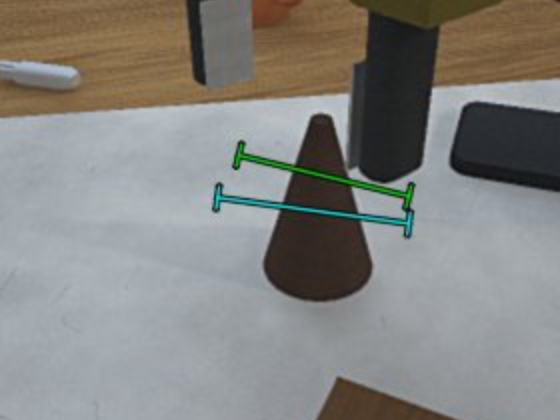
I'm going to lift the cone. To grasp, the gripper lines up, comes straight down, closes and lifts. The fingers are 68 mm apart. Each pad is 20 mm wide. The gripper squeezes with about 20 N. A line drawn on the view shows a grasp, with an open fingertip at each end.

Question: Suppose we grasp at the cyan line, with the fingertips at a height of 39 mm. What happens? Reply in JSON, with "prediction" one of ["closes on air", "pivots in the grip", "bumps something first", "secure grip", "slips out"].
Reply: {"prediction": "slips out"}
